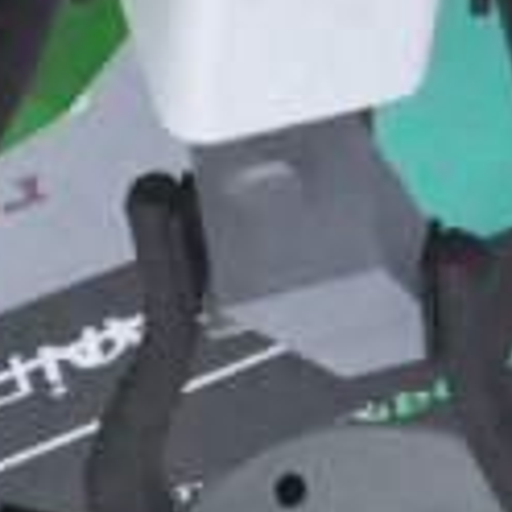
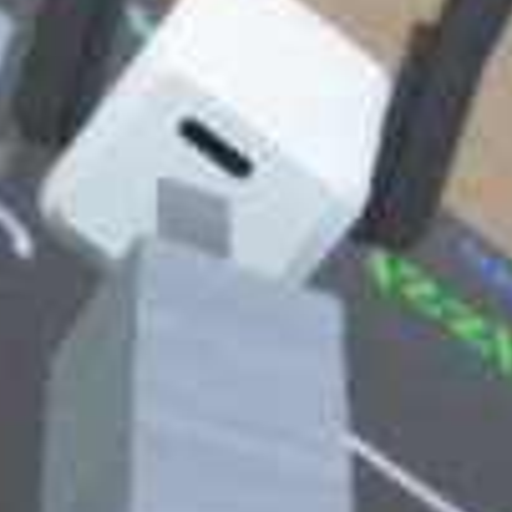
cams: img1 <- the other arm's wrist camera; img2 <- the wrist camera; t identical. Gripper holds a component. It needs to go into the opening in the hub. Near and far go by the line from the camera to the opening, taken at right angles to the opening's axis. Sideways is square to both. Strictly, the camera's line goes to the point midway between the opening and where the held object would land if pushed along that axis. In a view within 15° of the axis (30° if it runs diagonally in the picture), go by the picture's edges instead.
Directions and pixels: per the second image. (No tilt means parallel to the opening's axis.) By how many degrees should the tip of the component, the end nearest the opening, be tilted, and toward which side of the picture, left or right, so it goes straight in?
18° to the right
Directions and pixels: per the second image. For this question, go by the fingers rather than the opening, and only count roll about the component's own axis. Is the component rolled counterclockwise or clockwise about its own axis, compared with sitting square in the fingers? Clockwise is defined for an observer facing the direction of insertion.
Clockwise
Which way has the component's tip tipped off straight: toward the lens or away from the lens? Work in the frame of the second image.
Toward the lens, by 23°.
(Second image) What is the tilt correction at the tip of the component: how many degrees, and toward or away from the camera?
23° away from the camera
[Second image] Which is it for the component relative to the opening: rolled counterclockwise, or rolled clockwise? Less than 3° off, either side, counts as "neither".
Counterclockwise
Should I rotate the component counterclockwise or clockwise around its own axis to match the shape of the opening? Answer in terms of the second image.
Clockwise
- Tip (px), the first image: (252, 174)
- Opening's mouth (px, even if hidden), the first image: (262, 85)
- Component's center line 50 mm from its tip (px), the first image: (345, 259)
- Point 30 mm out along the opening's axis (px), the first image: (237, 300)
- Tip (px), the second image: (194, 191)
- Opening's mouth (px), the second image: (215, 148)
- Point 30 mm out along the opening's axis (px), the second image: (153, 270)
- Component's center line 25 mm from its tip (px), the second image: (191, 460)
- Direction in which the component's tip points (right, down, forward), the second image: [0.01, -0.77, 0.64]
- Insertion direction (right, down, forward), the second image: [0.14, -0.37, 0.92]
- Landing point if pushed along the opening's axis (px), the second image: (215, 150)
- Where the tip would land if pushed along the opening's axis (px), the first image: (262, 84)
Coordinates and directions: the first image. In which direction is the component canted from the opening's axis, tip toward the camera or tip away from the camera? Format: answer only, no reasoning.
Toward
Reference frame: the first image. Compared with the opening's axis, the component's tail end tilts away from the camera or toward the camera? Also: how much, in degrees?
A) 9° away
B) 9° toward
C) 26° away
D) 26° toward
C
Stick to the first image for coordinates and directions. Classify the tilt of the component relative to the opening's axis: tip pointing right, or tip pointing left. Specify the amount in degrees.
Left, 13°
